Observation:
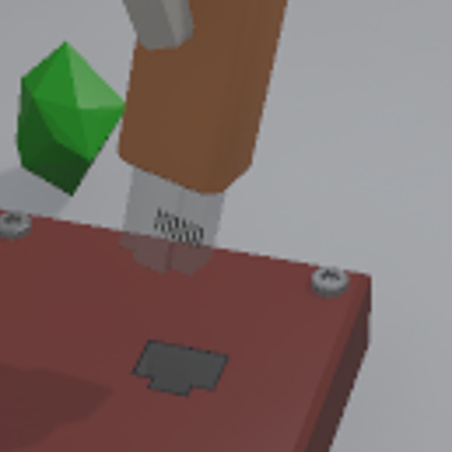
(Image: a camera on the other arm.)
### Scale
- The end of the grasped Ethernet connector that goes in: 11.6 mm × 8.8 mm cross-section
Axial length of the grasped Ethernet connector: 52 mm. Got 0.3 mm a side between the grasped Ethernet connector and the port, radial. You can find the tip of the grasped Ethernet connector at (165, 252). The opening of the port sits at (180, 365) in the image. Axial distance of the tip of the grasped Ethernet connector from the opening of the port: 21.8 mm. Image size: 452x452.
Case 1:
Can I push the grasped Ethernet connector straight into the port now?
No. Swing the grasped Ethernet connector's upper end 13° left and 6° closer to the camera, pivoting on its tip. Twist it 10° counterclockwise, as seen from its upper end. Shift the grasped Ethernet connector 1 mm right. Then slide it straight in.
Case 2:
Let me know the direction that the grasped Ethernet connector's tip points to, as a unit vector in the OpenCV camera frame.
[-0.16, 0.80, 0.57]
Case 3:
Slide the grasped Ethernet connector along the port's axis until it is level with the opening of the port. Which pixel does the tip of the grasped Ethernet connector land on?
(172, 363)
